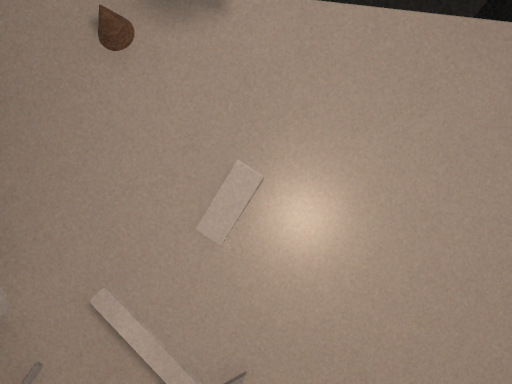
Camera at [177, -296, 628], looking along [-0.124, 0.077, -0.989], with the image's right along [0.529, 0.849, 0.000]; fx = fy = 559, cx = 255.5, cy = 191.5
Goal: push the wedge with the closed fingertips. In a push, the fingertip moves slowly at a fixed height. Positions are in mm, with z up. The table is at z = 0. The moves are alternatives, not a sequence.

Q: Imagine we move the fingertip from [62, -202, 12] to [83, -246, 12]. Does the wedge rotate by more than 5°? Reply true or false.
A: false

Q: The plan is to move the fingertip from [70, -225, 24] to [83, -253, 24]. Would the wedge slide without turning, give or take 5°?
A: Yes

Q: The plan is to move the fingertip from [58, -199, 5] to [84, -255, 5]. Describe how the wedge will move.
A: It slides along with almost no turn.

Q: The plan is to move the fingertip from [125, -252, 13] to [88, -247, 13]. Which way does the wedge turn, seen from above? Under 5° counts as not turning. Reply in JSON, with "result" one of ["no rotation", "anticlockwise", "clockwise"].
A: {"result": "anticlockwise"}

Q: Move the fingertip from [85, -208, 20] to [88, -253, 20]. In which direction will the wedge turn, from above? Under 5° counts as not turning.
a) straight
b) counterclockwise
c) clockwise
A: a
